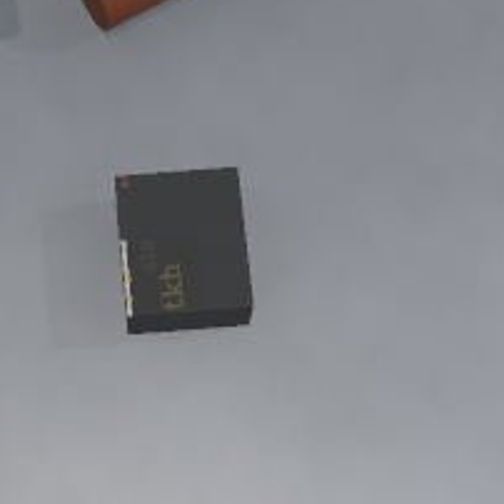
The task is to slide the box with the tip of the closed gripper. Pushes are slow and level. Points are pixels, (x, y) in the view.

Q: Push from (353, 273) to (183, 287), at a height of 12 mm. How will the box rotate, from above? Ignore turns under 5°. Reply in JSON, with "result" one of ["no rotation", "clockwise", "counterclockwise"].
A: {"result": "clockwise"}
